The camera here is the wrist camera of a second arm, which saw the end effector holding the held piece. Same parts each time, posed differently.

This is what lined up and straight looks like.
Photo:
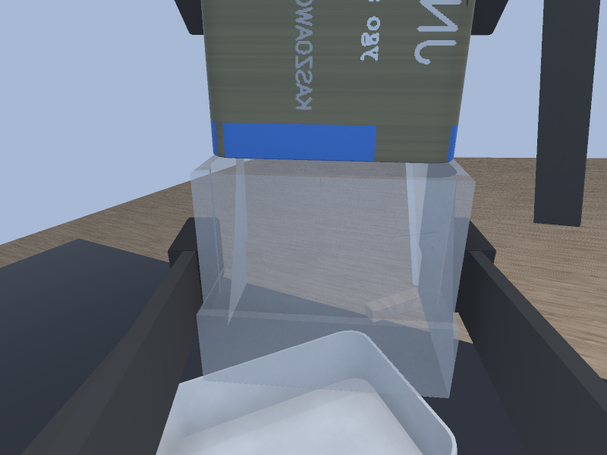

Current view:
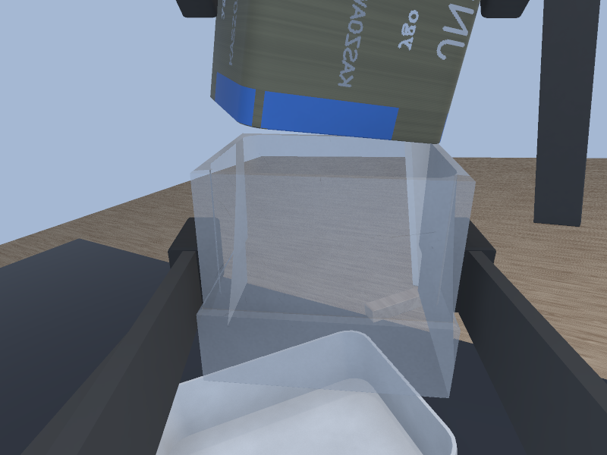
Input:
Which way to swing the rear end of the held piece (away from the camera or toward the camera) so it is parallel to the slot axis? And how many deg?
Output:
0 degrees
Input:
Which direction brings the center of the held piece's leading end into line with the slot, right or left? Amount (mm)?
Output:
3.5 mm right
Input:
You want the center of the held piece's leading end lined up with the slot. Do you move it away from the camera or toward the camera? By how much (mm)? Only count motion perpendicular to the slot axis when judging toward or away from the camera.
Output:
6.9 mm toward
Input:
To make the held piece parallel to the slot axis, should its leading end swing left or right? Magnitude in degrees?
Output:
9 degrees right
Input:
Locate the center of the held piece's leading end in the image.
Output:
(320, 118)
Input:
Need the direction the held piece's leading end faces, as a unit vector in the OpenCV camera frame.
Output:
[-0.16, 0.91, 0.38]

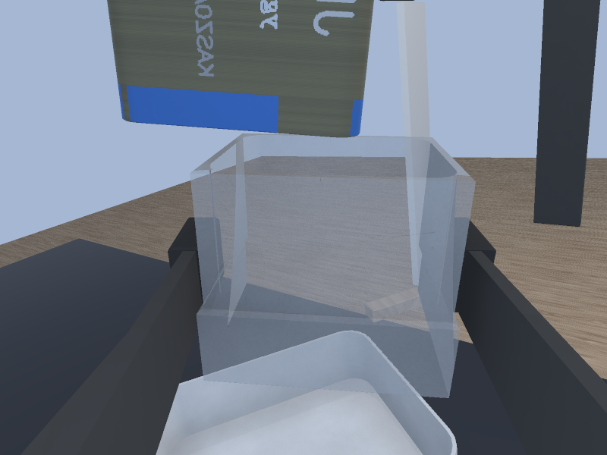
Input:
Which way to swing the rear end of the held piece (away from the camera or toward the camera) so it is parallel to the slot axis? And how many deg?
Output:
3 degrees away
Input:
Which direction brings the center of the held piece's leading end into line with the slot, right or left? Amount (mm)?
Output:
20.3 mm right
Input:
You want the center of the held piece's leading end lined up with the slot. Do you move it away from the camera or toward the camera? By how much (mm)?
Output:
3.0 mm toward
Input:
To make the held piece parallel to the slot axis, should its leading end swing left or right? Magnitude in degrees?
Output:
3 degrees right
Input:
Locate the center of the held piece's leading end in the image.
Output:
(254, 112)
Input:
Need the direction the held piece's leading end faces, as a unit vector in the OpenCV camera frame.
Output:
[-0.05, 0.91, 0.42]

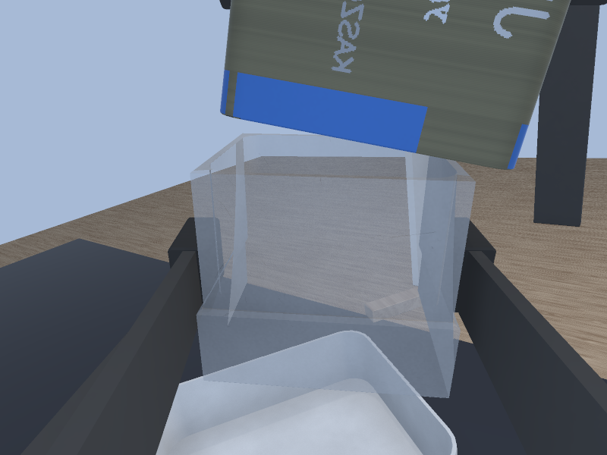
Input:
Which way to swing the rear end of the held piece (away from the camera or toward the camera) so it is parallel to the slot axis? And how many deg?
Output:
4 degrees toward
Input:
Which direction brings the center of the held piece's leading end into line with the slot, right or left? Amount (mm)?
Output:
7.3 mm left
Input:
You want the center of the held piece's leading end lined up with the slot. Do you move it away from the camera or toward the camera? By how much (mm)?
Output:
16.4 mm away
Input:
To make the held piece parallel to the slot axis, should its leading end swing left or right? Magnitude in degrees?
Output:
9 degrees right
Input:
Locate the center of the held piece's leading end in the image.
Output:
(364, 131)
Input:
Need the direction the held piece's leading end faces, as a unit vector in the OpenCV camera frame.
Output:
[-0.17, 0.93, 0.33]

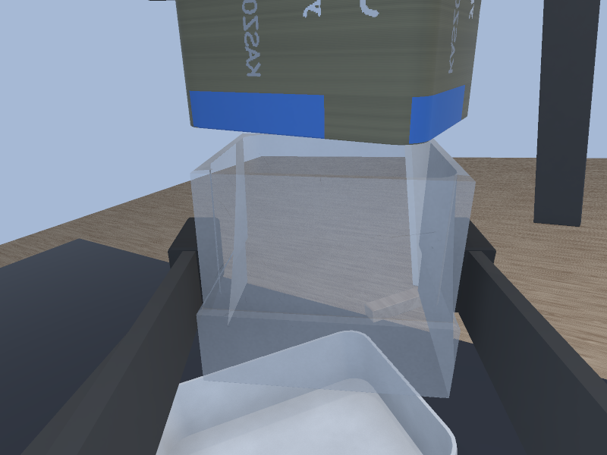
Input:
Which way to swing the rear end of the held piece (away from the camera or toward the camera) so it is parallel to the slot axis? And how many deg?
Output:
0 degrees
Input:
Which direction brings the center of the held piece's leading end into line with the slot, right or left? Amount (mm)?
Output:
0.4 mm right
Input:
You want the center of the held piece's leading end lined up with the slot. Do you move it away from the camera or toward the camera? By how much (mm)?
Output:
10.3 mm away
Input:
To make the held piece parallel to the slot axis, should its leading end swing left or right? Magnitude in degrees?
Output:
1 degree left
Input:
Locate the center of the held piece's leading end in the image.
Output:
(332, 120)
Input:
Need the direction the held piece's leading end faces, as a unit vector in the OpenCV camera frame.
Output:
[0.02, 0.93, 0.38]

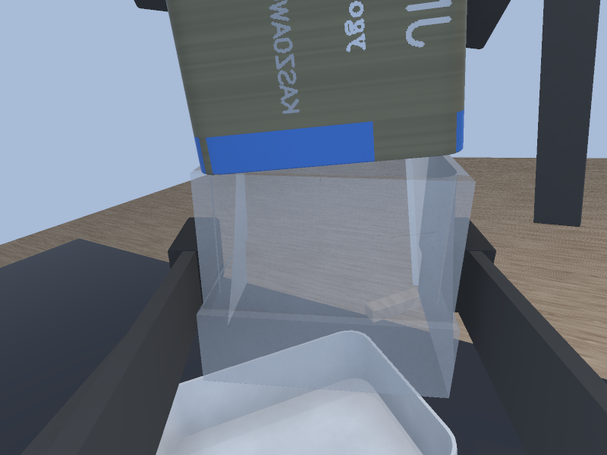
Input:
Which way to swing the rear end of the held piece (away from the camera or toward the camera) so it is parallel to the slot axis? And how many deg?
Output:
0 degrees
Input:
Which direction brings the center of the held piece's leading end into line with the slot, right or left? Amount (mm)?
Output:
0.6 mm right
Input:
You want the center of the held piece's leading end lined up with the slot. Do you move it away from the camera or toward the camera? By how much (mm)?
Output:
8.3 mm away
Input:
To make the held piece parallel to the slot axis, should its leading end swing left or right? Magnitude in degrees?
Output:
7 degrees left
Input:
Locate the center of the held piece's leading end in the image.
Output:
(330, 144)
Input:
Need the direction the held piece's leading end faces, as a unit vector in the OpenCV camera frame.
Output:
[0.11, 0.92, 0.37]

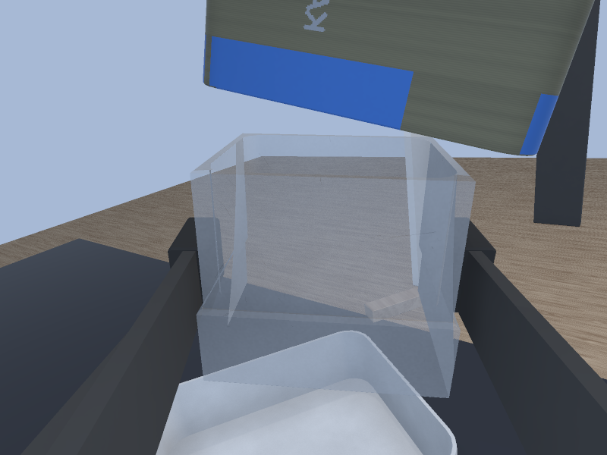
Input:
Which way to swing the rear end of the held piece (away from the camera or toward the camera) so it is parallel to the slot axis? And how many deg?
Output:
1 degree away
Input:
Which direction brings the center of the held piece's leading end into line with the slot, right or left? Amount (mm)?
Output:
9.6 mm left
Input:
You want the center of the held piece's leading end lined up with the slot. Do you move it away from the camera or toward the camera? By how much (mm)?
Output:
27.4 mm away
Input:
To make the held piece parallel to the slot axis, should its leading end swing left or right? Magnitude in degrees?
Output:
8 degrees right
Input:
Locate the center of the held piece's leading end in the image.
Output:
(379, 106)
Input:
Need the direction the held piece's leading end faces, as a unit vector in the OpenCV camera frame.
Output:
[-0.15, 0.90, 0.40]

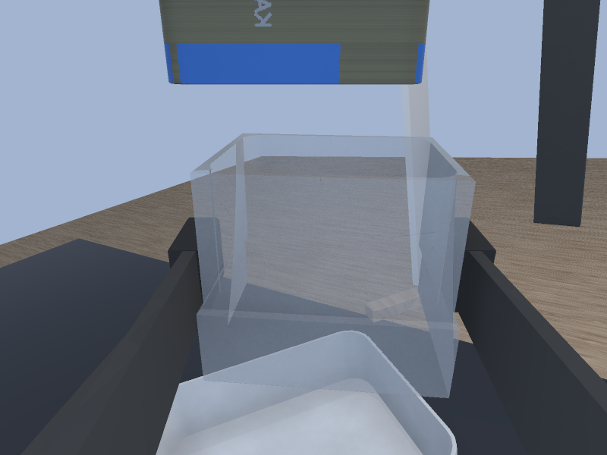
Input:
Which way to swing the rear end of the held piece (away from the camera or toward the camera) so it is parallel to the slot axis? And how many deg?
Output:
0 degrees
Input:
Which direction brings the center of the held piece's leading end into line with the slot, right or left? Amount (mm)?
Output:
9.1 mm right
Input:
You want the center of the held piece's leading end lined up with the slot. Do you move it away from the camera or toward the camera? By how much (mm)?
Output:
0.9 mm toward
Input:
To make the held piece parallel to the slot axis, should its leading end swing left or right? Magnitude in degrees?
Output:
0 degrees
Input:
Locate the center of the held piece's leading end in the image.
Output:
(298, 78)
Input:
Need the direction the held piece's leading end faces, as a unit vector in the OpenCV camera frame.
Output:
[0.00, 0.92, 0.38]
